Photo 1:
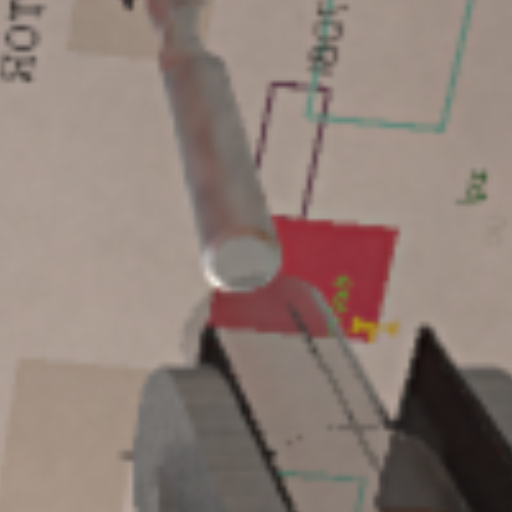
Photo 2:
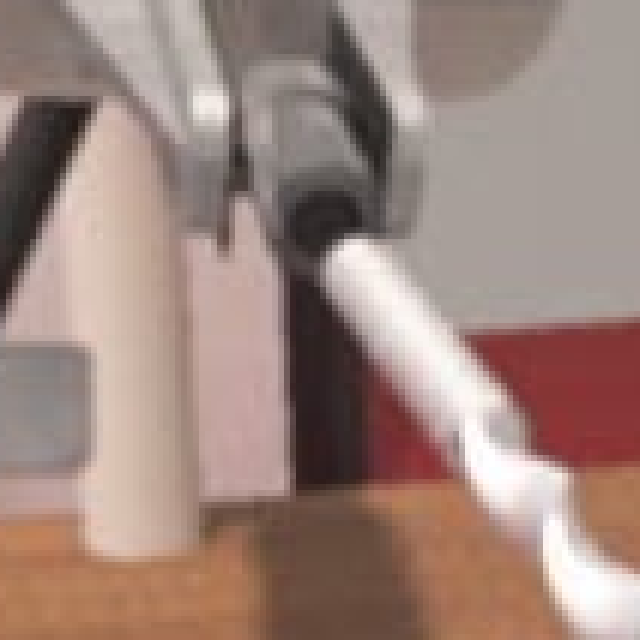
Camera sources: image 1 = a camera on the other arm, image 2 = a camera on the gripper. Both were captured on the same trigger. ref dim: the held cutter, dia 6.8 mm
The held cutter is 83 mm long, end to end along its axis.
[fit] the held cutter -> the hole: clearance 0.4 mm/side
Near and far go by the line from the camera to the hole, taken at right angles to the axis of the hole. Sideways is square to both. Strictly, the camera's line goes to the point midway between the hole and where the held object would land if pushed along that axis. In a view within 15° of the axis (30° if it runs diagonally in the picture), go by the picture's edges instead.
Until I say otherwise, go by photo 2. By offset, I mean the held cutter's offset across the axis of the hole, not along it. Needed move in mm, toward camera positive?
1.4 mm
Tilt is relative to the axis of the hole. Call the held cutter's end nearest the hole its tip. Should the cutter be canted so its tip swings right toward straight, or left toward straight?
Right
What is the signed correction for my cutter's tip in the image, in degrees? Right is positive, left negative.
6°
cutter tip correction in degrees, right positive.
6
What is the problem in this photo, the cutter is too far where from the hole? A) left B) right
B
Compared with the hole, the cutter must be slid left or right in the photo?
Left
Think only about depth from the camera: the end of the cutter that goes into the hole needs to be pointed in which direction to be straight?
Away from the camera
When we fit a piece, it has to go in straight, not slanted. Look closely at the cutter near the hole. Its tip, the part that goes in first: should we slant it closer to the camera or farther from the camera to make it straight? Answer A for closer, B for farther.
B
